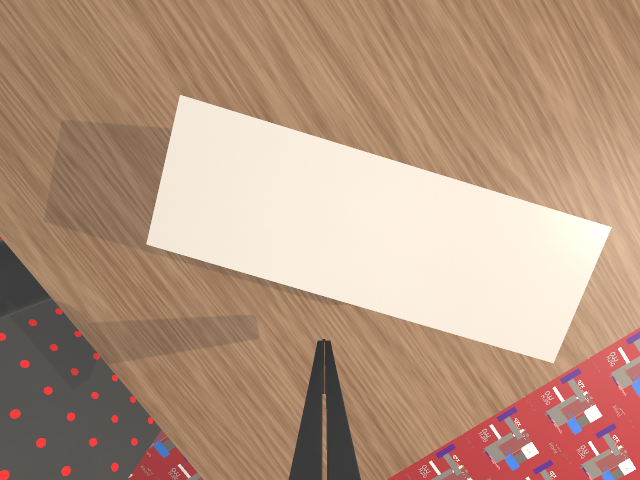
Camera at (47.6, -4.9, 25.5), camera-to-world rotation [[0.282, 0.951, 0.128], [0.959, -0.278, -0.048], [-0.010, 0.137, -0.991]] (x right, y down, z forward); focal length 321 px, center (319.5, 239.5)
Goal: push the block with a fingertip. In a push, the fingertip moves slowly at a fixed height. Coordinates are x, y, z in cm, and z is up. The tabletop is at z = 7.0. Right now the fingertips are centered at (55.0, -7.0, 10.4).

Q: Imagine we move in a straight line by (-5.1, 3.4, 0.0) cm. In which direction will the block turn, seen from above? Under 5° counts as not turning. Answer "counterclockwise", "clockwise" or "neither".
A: neither

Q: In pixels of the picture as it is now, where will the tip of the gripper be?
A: (363, 235)

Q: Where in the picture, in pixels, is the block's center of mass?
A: (364, 226)
